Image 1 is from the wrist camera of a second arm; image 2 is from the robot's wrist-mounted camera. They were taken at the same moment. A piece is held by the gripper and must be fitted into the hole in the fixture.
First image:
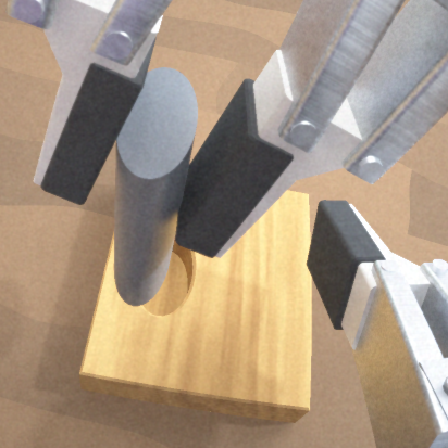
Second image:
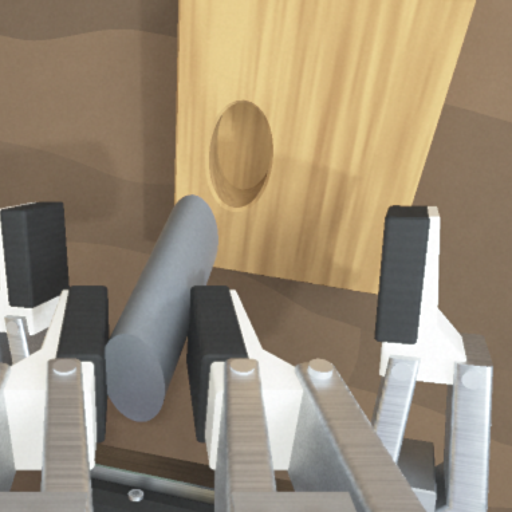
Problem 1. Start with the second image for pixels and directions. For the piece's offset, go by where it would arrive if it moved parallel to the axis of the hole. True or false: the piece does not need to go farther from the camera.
True
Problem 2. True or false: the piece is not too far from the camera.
False
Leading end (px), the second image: (192, 240)
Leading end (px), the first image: (142, 256)
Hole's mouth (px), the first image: (165, 269)
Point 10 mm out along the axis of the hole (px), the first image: (168, 253)
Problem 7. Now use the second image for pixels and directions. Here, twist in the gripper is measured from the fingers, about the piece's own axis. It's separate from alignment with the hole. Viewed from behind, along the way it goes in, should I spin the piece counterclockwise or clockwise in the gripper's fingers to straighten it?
clockwise
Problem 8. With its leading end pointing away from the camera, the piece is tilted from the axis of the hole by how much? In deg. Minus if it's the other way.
-4
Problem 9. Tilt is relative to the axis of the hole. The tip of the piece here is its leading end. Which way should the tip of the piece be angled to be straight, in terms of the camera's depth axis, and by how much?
Away from the camera, 4°
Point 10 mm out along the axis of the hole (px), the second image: (231, 174)
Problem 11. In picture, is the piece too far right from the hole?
No
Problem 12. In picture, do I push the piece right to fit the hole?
Yes
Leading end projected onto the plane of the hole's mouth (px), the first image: (137, 301)
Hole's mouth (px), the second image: (238, 159)
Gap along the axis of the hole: 26.2 mm
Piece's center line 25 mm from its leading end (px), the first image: (148, 204)
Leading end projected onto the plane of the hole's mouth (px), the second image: (212, 196)
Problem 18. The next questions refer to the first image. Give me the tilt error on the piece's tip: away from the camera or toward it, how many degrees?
Away from the camera, 4°
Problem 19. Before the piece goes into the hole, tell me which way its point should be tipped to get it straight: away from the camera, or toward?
Toward
